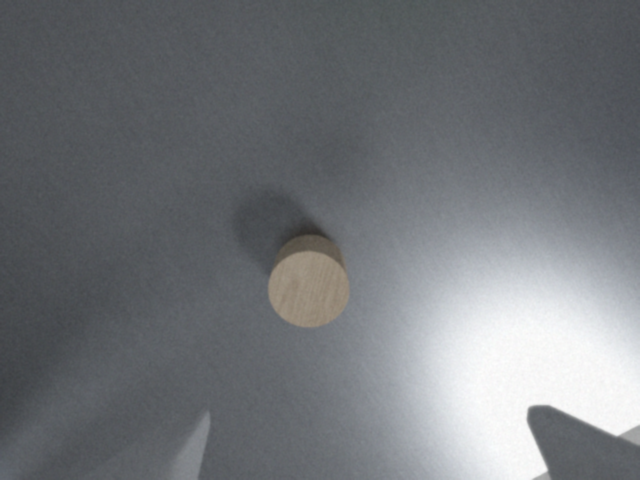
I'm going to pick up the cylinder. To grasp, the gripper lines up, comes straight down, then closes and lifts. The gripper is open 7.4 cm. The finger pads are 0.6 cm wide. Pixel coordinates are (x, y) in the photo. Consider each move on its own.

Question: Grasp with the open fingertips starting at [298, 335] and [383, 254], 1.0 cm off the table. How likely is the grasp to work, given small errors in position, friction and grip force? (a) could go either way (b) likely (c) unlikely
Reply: a

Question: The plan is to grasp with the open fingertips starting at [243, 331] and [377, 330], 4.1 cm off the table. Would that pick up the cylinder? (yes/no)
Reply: no

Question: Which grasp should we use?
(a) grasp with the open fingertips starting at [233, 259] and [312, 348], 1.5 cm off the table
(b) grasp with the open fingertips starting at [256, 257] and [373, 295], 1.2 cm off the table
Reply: (b)

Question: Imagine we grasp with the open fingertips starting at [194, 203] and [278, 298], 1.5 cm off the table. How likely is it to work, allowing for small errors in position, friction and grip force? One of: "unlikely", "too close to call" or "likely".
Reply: unlikely

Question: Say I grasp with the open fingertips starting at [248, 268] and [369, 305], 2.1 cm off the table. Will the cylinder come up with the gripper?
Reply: Yes

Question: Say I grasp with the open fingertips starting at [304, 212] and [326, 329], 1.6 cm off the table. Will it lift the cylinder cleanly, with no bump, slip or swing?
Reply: Yes.
